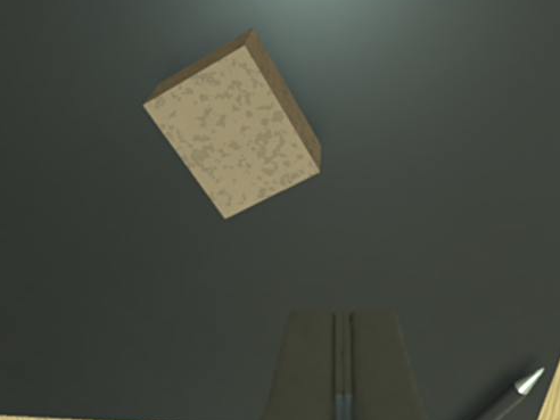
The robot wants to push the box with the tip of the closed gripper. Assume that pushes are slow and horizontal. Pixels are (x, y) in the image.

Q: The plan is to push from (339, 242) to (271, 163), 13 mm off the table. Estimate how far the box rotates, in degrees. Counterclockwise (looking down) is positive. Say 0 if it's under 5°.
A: 0
